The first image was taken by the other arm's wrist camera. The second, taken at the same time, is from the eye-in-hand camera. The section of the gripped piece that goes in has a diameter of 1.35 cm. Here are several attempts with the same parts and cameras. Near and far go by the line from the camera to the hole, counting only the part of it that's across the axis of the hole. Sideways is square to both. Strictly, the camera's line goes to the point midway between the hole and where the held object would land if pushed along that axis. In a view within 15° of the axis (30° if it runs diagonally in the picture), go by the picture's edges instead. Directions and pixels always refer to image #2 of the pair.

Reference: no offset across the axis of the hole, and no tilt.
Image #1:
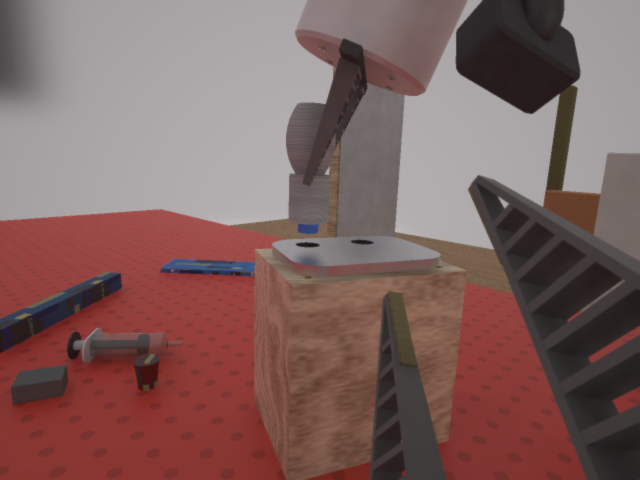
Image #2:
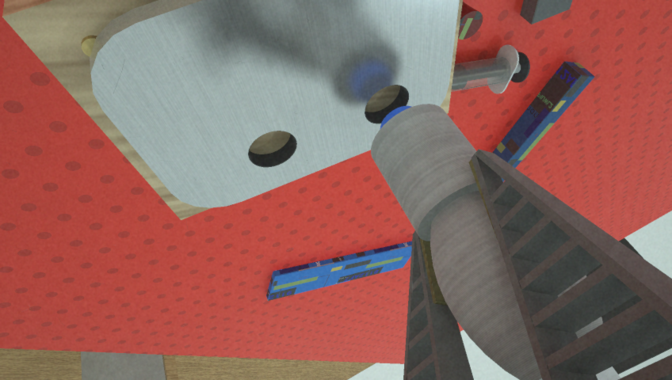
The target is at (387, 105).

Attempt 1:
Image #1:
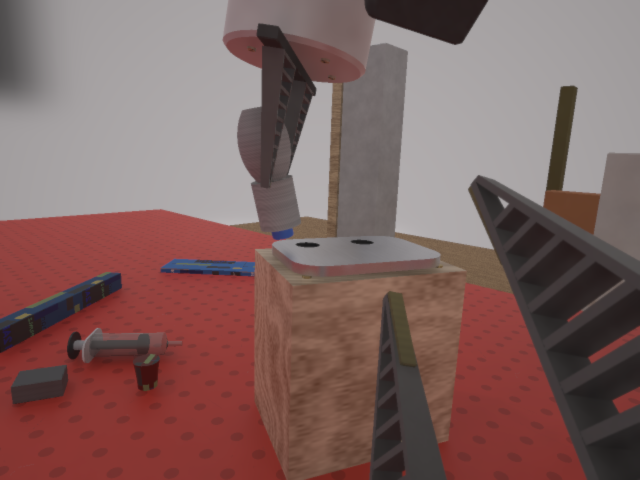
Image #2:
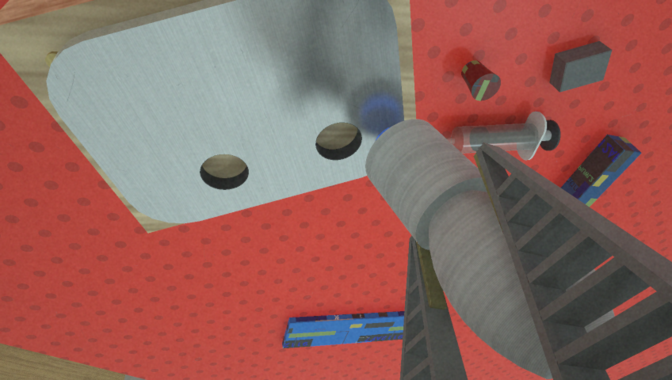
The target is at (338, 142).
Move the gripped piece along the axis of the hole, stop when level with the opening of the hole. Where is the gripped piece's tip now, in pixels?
(386, 131)

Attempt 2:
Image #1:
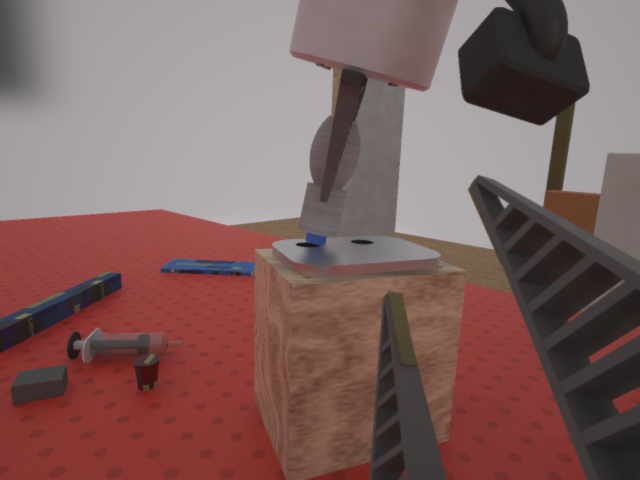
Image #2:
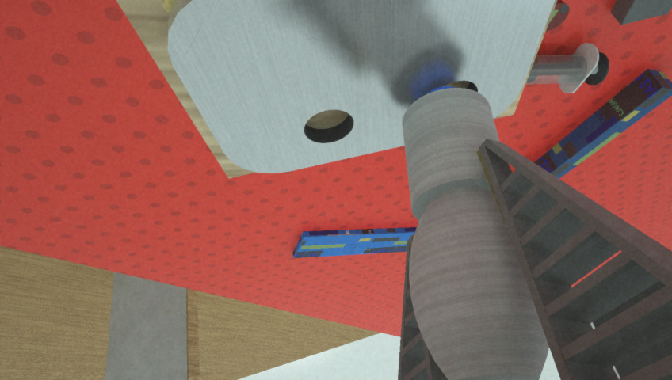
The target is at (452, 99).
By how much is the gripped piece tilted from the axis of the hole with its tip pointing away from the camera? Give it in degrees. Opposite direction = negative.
+6
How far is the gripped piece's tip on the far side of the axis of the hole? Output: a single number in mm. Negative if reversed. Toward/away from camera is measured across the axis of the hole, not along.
-3.7
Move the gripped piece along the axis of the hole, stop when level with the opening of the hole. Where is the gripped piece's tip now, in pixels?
(440, 97)

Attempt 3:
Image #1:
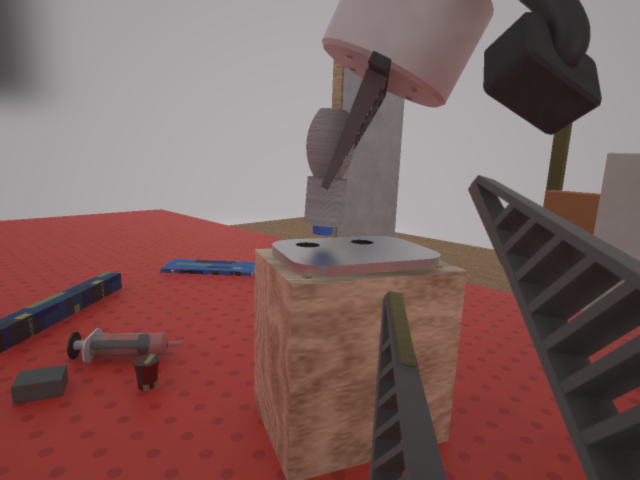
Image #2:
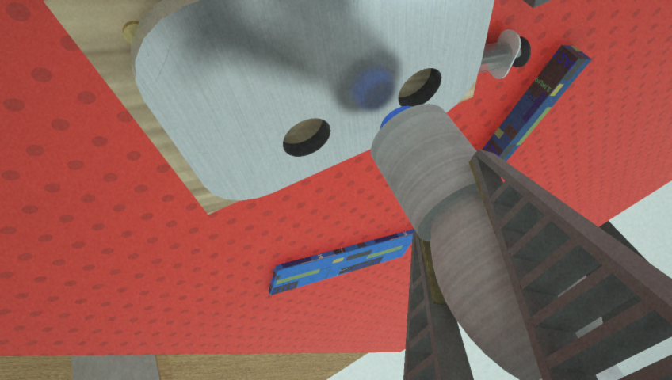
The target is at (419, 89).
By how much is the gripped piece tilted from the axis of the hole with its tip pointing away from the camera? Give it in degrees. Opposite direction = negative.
+2
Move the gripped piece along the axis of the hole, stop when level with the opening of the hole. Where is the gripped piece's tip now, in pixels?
(388, 109)
